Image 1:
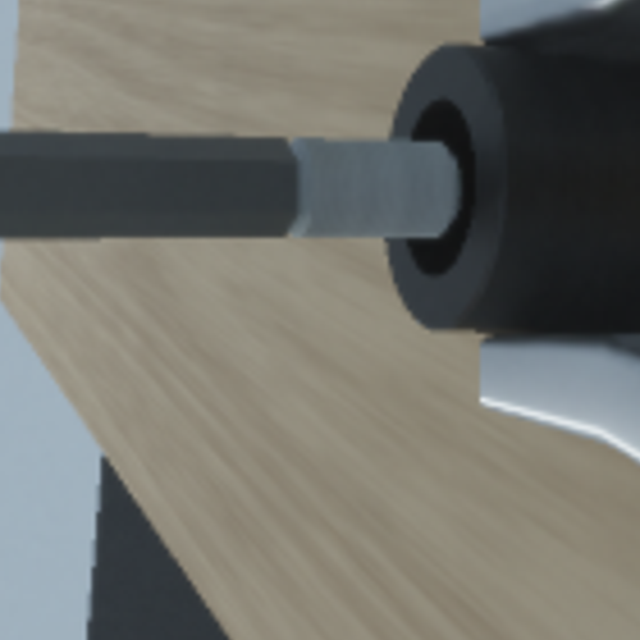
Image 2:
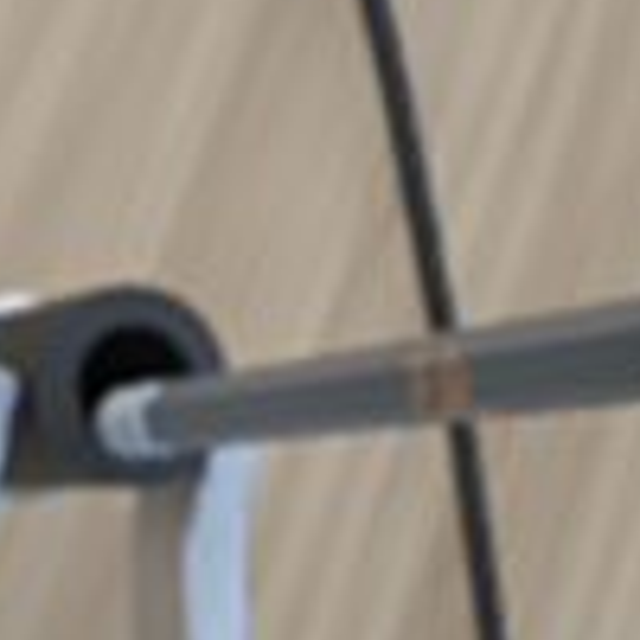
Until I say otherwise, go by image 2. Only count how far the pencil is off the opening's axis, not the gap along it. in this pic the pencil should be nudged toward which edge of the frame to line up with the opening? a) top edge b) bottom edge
a
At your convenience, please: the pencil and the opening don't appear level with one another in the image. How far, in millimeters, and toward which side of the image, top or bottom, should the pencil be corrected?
Toward the top, 4.4 mm
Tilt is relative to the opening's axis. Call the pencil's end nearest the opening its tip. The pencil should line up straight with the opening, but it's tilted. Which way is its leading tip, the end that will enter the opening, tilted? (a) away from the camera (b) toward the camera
a
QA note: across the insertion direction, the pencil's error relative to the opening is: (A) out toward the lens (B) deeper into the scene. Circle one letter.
A
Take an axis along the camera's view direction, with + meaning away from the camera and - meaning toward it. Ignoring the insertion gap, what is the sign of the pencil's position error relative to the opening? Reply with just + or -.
-
